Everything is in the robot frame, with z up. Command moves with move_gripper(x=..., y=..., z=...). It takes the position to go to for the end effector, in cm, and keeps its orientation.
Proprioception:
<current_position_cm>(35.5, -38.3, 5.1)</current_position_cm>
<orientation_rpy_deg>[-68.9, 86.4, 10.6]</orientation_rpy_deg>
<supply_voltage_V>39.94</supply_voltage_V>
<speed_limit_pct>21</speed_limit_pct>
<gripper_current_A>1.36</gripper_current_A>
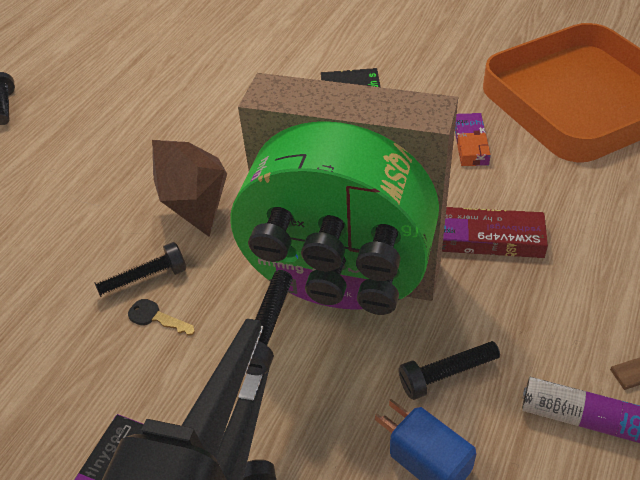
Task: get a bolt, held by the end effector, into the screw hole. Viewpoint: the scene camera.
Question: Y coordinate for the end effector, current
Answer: -38.3 cm
